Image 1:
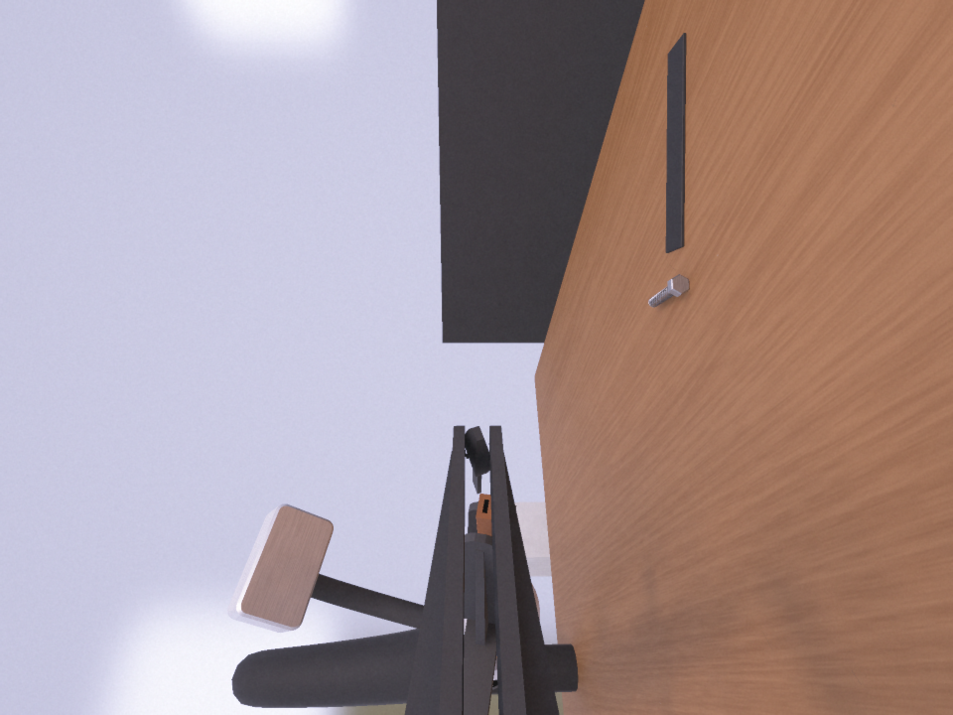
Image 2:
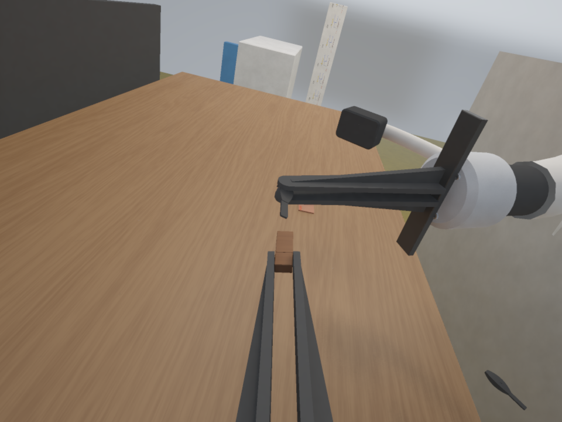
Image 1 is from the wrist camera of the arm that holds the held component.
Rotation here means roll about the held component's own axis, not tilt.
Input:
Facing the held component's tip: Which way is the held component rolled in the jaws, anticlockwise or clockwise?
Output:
clockwise
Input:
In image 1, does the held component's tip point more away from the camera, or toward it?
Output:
away
